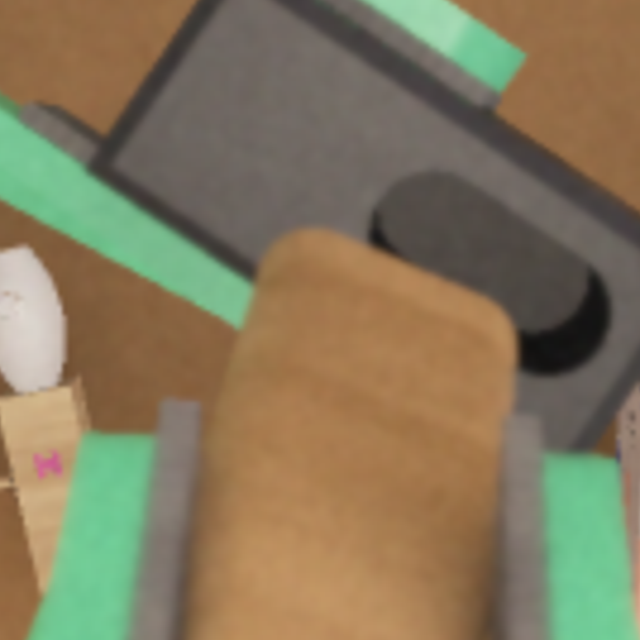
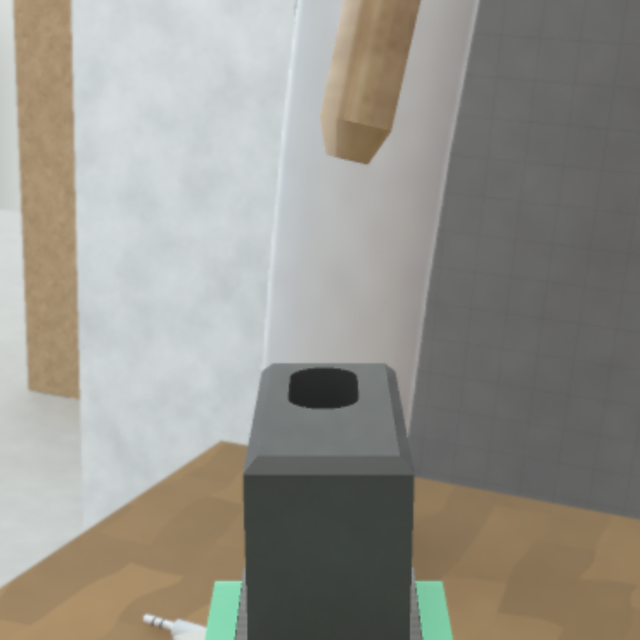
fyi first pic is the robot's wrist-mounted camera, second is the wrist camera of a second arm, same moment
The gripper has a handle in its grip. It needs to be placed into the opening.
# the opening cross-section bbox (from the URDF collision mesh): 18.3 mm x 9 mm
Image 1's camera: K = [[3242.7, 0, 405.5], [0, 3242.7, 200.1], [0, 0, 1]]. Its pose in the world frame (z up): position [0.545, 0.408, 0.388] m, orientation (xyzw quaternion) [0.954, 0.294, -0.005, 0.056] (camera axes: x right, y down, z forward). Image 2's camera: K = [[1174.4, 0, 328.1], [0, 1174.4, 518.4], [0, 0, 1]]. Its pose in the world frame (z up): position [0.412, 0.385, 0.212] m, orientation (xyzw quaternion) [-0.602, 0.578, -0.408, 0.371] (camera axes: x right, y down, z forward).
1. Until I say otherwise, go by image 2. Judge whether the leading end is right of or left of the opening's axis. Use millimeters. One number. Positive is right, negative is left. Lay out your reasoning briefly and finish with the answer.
Leading end at (346, 159), opening at (323, 387)
Gap along the axis ≈ 28.9 mm
Pushed straight in, it lands at (345, 400)
Its miss has a component of 21.7 px right
Scale that way ≈ 7.88 px/mm
Offset = 21.7 / 7.88 = 2.8 mm
Final answer: 2.8
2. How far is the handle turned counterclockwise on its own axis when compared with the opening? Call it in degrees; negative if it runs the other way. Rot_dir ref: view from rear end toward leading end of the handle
10
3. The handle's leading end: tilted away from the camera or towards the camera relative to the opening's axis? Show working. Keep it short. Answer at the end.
If it were straight, the handle would be seen about 84° from end-on
It's seen about 90° from end-on
Its rear end leans 90 - 84 = 6° away from the camera, so its leading end points towards the camera
Final answer: Towards
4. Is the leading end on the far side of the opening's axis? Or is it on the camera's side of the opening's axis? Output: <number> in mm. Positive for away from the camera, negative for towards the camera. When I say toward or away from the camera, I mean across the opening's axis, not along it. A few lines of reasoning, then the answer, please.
Leading end at (346, 159), opening at (323, 387)
Gap along the axis ≈ 28.9 mm
Pushed straight in, it lands at (345, 400)
Its miss has a component of 13.7 px towards the camera
Scale that way ≈ 2.35 px/mm
Offset = 13.7 / 2.35 = 5.8 mm
Final answer: -5.8
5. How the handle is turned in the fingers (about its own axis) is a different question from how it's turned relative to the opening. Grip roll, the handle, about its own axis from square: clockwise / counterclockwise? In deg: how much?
Clockwise, 21°
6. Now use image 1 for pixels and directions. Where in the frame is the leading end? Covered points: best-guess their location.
(390, 291)
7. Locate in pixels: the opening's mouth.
(490, 274)
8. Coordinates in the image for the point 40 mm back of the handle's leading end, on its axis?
(343, 550)
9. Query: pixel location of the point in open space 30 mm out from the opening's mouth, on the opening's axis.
(498, 311)
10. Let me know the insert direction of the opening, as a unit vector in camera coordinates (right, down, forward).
[0.01, -0.05, 1.00]
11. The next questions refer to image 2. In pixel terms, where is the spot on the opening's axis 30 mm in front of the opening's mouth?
(323, 144)
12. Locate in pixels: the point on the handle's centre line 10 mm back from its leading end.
(366, 68)
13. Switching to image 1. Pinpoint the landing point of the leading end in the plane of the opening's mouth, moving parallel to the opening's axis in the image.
(397, 258)
